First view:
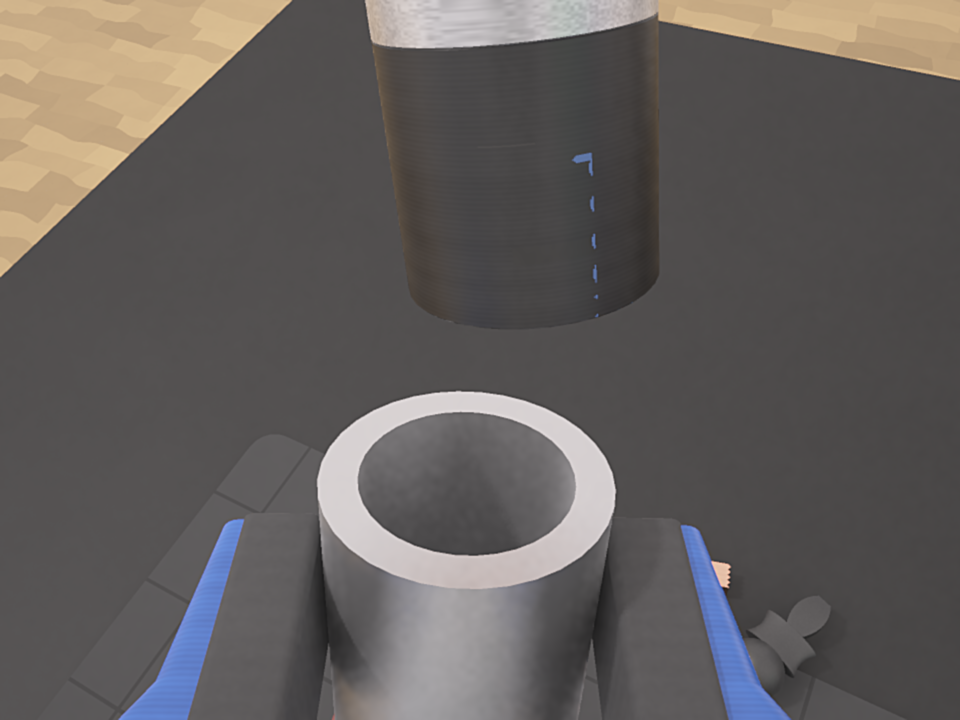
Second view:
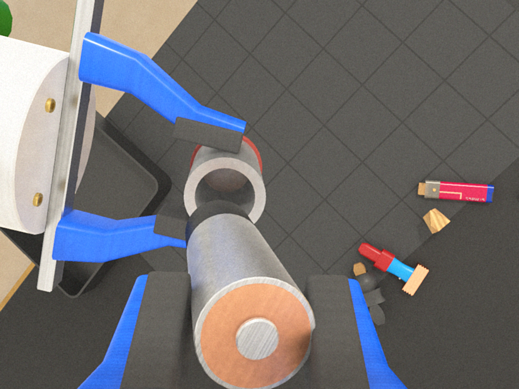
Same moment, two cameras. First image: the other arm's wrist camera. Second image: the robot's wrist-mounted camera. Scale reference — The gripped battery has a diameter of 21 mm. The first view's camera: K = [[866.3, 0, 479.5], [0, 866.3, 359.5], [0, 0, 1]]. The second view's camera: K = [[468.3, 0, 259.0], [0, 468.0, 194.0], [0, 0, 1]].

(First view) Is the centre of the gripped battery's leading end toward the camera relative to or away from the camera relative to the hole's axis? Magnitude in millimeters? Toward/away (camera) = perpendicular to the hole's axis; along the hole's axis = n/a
toward, 0.3 mm
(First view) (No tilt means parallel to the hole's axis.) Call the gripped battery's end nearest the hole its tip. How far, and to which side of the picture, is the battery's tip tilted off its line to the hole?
9° to the right
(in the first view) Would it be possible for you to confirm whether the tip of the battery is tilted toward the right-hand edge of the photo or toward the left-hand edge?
It is tilted toward the right-hand edge.
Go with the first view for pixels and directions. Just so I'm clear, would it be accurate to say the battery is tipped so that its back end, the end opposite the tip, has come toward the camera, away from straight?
No
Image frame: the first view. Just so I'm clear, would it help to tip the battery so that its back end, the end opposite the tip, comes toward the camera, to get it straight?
Yes
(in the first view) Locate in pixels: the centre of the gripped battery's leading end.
(532, 277)
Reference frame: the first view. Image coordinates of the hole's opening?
(467, 476)
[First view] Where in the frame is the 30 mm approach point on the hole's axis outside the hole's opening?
(480, 189)
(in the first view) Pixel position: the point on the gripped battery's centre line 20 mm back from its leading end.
(513, 26)
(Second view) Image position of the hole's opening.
(225, 197)
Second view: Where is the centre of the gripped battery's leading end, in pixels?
(218, 232)
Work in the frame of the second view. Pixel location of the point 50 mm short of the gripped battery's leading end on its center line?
(240, 292)
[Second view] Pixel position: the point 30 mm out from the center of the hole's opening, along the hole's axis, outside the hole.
(223, 227)
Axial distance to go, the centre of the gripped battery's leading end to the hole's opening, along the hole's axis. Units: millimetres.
22.6 mm
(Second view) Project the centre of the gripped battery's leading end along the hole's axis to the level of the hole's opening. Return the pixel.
(220, 209)
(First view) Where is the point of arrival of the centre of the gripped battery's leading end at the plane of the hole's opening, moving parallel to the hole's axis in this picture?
(515, 481)
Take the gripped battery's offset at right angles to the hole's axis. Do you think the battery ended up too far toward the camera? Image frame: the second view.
No
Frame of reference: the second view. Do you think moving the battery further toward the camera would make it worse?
No
